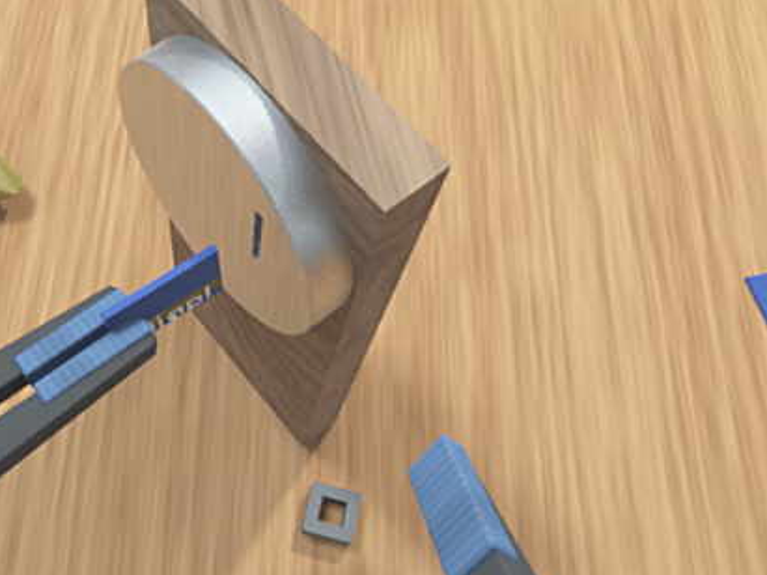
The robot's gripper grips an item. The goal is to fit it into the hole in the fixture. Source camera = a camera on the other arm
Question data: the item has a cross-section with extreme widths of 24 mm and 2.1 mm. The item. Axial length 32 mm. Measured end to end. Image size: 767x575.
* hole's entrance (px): (257, 238)
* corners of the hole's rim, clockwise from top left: (255, 209), (262, 218), (258, 263), (251, 255)
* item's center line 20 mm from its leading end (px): (151, 308)
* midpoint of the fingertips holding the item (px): (137, 316)
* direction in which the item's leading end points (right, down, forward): [0.84, -0.52, 0.17]
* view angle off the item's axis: 80 degrees
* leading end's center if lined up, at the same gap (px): (218, 264)
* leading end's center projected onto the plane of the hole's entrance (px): (256, 241)
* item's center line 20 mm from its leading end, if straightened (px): (154, 311)

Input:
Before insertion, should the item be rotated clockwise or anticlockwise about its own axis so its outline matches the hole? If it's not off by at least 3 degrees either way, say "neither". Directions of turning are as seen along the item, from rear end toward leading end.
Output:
neither

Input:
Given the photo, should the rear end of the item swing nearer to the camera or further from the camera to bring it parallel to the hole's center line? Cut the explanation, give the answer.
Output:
nearer

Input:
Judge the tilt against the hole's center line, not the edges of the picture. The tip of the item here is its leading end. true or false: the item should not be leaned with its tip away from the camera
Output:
false

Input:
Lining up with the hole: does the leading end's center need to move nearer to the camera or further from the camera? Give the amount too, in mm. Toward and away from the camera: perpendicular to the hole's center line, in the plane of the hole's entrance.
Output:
nearer, 1.7 mm

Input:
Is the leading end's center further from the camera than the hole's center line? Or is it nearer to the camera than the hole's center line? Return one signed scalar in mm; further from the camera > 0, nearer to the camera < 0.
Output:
1.7

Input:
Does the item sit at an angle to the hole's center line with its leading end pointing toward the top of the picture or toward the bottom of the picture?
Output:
down
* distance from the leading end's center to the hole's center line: 1.8 mm
